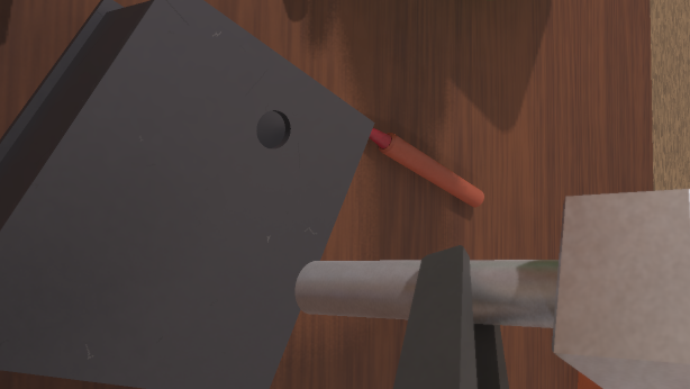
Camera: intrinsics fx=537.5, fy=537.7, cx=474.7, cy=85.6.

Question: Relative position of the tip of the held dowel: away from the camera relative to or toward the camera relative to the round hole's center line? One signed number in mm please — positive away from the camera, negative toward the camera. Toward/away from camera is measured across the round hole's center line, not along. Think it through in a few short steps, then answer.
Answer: Tip at x=312, y=287, round hole at x=274, y=129
Gap along the axis ≈ 36.7 mm
Pushed straight in, it lands at x=206, y=256
Its miss has a component of 36.1 px toward the camera
Scale that way ≈ 3.86 px/mm
Offset = 36.1 / 3.86 = 9.4 mm
So: -9.4

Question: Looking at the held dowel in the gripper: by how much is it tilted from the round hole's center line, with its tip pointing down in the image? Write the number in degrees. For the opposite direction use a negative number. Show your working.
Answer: Tip at x=312, y=287
50 mm back along its center line: x=574, y=293
If it were straight, that would be at x=560, y=359
The difference has a component of 61.9 px up in the image
At about 8.02 px/mm, that's 61.9 / 8.02 = 7.7 mm
Its back end leans asin(7.7 / 50) = 9° that way, so its tip points down in the image
So: 9

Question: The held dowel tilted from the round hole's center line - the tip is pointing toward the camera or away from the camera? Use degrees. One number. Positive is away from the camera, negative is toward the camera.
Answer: -5
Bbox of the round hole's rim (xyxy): [256, 110, 290, 149]
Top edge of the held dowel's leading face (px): x=314, y=264
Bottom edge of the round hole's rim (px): x=269, y=148
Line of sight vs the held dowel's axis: 45°
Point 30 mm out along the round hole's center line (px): x=356, y=131
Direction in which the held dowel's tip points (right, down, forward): [-0.87, 0.15, 0.46]
